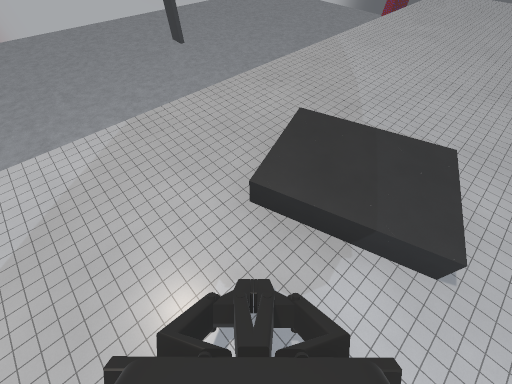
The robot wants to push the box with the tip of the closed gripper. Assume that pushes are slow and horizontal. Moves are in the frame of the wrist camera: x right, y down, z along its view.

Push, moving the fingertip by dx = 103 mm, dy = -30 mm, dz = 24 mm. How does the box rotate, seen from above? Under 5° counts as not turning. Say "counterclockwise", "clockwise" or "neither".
counterclockwise
